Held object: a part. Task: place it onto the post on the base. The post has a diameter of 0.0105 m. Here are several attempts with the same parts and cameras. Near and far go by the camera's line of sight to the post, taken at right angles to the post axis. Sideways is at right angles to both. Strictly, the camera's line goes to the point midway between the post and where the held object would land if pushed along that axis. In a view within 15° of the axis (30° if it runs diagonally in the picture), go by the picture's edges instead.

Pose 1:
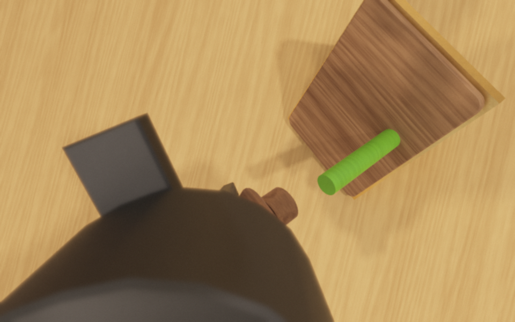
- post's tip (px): [326, 185]

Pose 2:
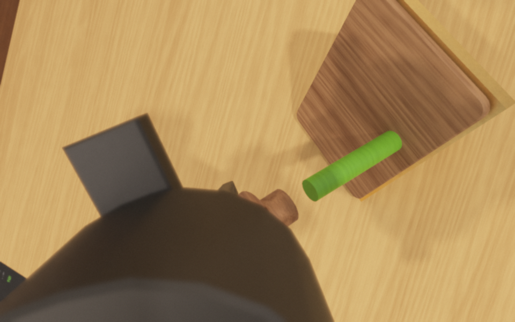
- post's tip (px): [309, 190]

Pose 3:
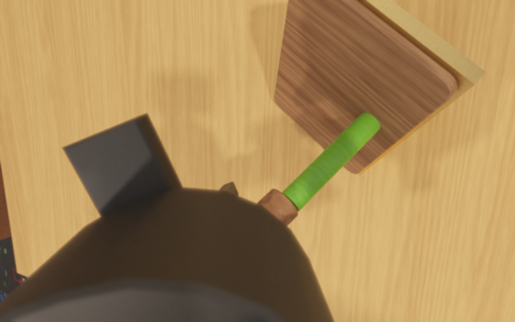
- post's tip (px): [289, 202]

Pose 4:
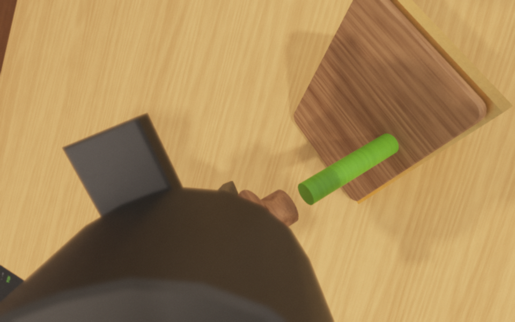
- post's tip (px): [305, 194]

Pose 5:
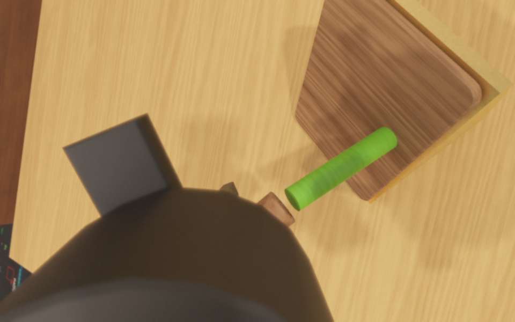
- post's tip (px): [292, 200]

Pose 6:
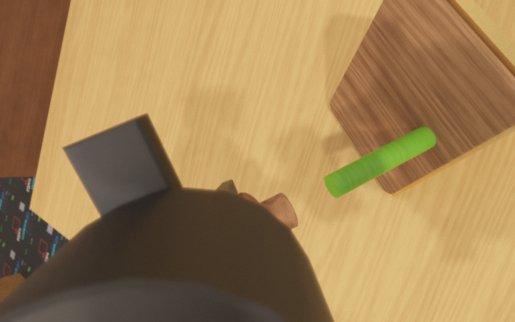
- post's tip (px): [331, 187]

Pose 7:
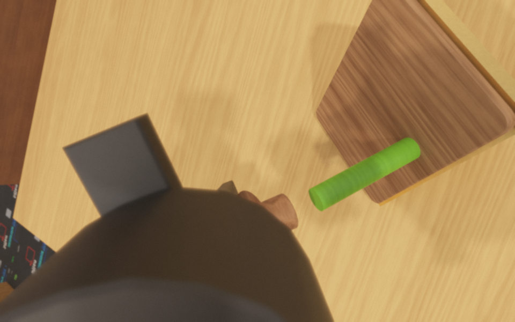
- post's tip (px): [315, 199]
